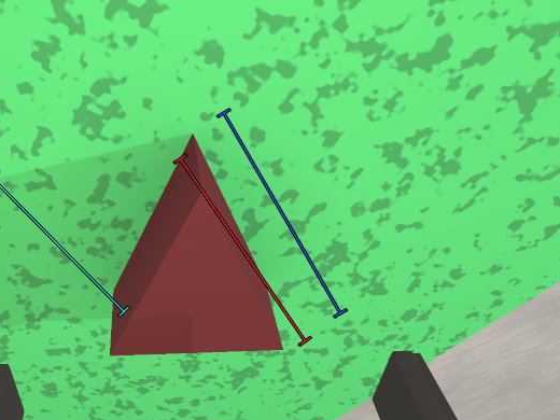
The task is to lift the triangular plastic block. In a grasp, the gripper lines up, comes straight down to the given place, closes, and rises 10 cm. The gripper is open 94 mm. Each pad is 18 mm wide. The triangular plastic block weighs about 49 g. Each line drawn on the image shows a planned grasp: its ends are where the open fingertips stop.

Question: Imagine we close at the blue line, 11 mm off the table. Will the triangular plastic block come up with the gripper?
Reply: No.
